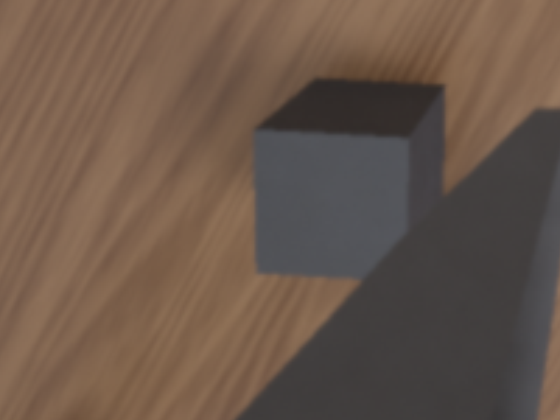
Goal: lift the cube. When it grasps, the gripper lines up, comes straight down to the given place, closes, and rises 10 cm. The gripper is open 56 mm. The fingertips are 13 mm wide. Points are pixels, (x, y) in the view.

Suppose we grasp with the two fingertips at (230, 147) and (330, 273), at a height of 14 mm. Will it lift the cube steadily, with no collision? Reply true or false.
false
